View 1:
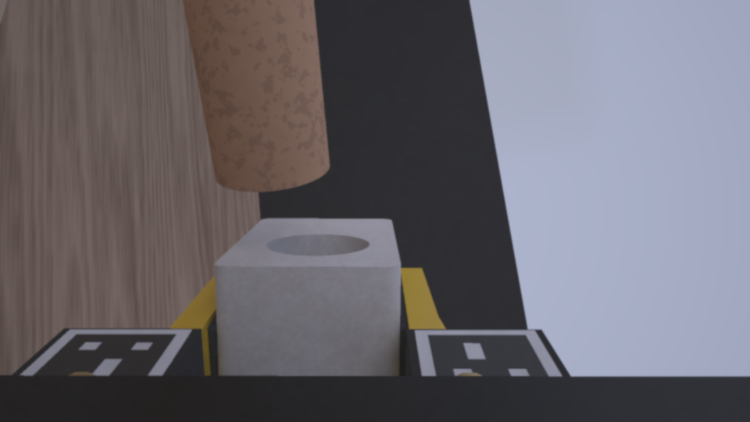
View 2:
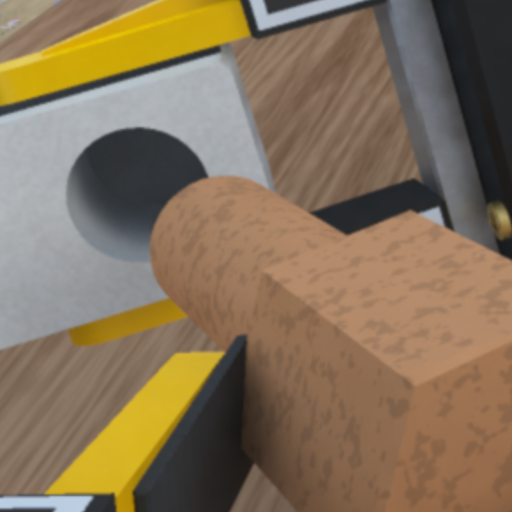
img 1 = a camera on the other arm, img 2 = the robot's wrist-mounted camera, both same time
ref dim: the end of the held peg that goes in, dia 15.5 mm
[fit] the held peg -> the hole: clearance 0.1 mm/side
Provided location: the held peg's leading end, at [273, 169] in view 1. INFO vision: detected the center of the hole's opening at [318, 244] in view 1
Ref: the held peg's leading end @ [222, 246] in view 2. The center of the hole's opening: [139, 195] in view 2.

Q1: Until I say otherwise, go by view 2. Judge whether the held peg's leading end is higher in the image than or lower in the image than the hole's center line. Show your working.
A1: Leading end at [222, 246], hole at [139, 195]
Gap along the axis ≈ 12.0 mm
Pushed straight in, it lands at [221, 218]
Its miss has a component of 28.2 px toward the bottom of the picture
Scale that way ≈ 8.48 px/mm
Offset = 28.2 / 8.48 = 3.3 mm
So: lower

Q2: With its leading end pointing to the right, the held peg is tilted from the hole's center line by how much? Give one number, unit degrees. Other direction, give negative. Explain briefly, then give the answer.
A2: Leading end at [222, 246]
50 mm back along its center line: [419, 397]
If it were straight, that would be at [231, 426]
The difference has a component of 190.5 px to the right
At about 13.62 px/mm, that's 190.5 / 13.62 = 14.0 mm
Its back end leans asin(14.0 / 50) = 16° that way, so its leading end points to the left
So: -16

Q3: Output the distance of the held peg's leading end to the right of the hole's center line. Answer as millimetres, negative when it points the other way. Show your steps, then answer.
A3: Leading end at [222, 246], hole at [139, 195]
Gap along the axis ≈ 12.0 mm
Pushed straight in, it lands at [221, 218]
Its miss has a component of 79.9 px to the right
Scale that way ≈ 9.07 px/mm
Offset = 79.9 / 9.07 = 8.8 mm
So: +8.8

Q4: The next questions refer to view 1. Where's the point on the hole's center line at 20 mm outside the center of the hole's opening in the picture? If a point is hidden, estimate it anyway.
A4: [316, 111]

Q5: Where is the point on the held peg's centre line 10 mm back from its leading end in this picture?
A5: [263, 97]

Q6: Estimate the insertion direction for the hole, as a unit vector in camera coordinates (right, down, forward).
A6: [-0.01, 0.99, 0.15]

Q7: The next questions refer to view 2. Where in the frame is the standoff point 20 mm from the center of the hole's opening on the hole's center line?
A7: [130, 241]

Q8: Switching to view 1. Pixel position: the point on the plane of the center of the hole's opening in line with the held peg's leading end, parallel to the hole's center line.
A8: [275, 255]

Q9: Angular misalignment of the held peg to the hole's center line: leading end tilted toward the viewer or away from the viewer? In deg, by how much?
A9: 15 deg away

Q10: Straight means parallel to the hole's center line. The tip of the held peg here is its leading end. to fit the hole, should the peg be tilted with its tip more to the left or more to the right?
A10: left
